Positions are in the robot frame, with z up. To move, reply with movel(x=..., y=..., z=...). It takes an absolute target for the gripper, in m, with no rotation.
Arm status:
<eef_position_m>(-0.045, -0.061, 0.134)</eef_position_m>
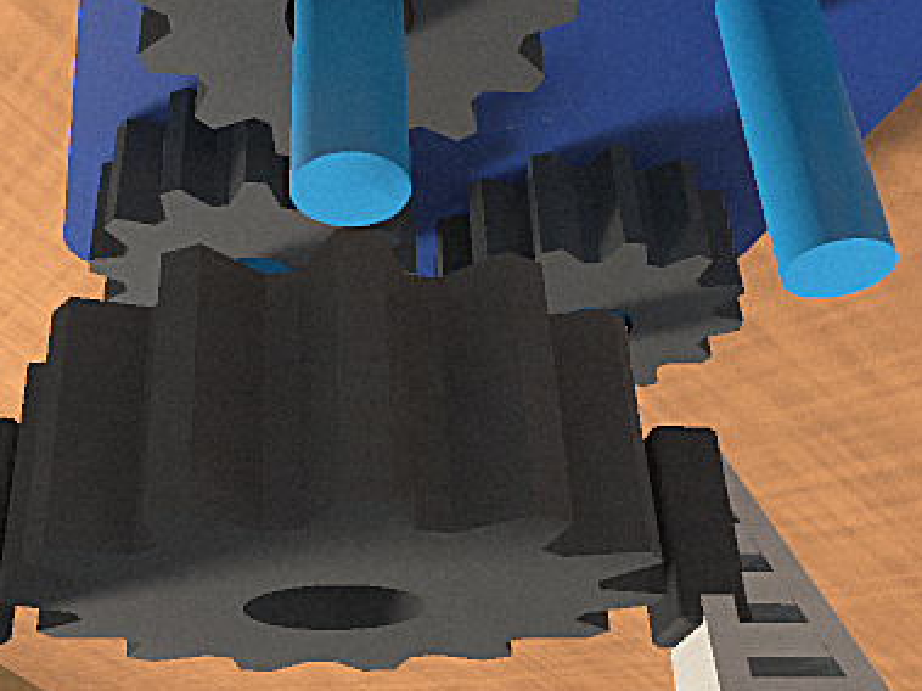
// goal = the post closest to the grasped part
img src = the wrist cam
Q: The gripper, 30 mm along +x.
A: movel(x=-0.015, y=-0.061, z=0.134)
